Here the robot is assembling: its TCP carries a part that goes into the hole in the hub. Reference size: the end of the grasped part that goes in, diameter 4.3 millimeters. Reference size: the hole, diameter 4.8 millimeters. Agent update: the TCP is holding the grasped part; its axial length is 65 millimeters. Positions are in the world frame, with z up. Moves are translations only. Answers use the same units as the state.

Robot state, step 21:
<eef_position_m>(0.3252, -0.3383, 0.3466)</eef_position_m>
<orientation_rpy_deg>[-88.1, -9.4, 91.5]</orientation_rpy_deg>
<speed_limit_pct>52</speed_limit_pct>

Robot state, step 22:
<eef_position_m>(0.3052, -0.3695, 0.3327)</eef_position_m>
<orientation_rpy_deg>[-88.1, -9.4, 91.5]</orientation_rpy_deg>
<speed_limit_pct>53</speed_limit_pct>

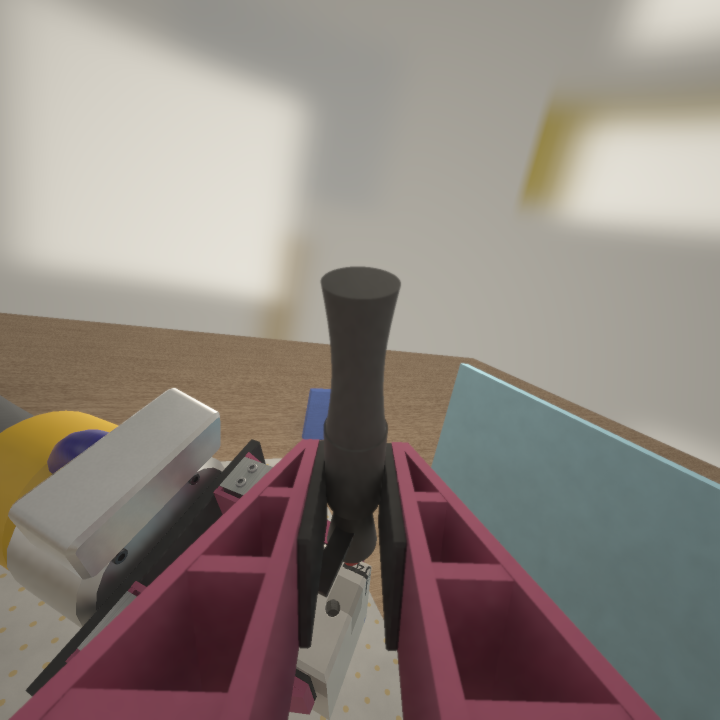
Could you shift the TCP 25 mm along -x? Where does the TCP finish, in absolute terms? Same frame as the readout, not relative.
(0.2802, -0.3695, 0.3327)
